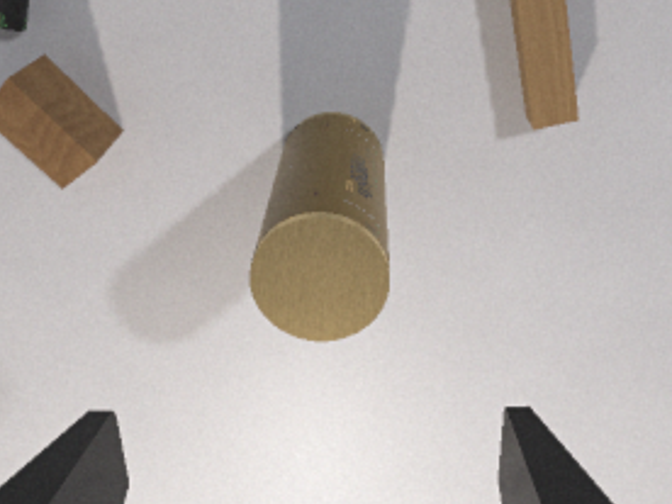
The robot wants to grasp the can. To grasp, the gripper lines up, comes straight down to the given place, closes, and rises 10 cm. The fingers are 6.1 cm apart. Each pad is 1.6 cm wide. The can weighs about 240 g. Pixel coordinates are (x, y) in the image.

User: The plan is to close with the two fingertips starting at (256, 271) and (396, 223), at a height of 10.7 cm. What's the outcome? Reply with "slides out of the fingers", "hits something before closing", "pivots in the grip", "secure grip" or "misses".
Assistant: secure grip
